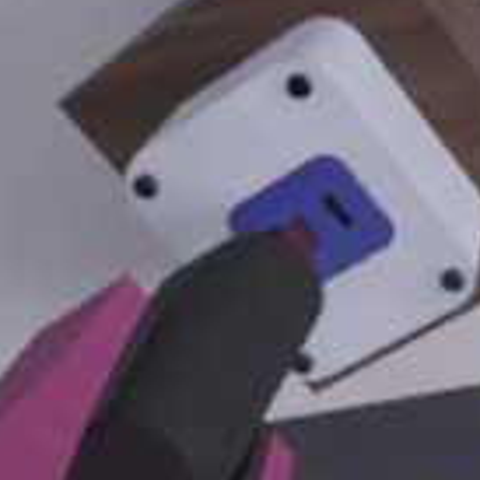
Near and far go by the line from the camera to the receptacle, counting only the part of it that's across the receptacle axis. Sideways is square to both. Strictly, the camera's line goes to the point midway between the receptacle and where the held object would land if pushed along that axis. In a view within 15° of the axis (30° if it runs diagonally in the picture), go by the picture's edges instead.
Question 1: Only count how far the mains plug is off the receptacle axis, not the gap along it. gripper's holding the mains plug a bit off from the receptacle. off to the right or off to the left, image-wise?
to the left
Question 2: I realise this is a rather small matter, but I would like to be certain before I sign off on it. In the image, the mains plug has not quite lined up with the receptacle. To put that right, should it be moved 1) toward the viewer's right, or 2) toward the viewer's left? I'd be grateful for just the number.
1
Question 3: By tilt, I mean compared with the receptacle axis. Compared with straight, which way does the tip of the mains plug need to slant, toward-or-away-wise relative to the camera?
Toward the camera
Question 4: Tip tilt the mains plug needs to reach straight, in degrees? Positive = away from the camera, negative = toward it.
-2°
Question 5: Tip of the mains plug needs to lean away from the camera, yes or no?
No
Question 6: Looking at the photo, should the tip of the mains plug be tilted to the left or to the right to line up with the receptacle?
To the left.
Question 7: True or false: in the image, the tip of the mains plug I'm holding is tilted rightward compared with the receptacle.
True
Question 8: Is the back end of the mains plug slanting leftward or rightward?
It slants leftward.
